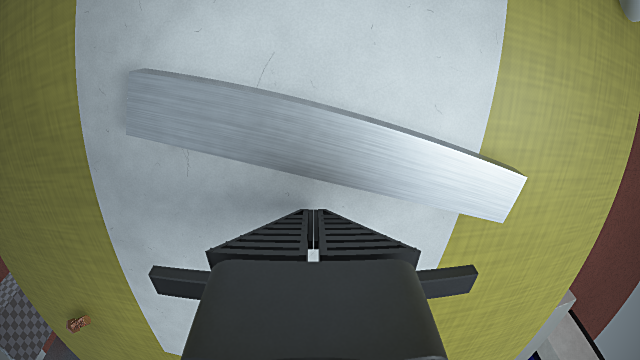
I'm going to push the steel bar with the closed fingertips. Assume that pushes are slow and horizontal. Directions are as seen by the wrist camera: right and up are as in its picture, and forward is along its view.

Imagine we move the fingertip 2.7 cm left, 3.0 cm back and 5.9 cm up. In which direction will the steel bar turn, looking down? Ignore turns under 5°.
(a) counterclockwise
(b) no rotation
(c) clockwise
c

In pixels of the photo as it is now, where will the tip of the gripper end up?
(241, 66)

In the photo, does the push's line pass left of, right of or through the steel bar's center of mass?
Left of it

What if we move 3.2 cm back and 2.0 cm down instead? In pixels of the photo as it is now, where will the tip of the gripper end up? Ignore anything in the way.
(311, 278)

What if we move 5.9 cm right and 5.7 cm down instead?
(424, 316)

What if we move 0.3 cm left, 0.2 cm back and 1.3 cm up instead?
(307, 186)
